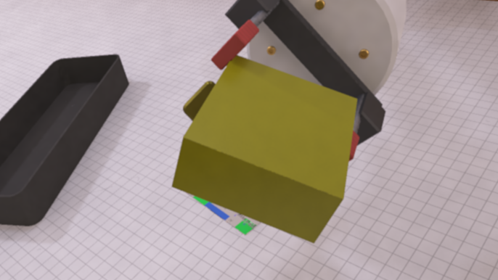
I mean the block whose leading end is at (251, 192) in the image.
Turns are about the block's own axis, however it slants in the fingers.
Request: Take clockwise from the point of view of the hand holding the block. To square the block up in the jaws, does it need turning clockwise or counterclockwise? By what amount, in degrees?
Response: 26 degrees counterclockwise
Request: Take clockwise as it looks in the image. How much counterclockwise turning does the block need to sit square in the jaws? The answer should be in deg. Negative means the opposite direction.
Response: -26
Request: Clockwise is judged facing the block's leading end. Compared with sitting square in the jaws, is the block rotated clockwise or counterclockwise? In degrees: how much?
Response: 26 degrees counterclockwise
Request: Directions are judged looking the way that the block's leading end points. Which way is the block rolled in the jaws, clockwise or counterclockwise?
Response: Clockwise
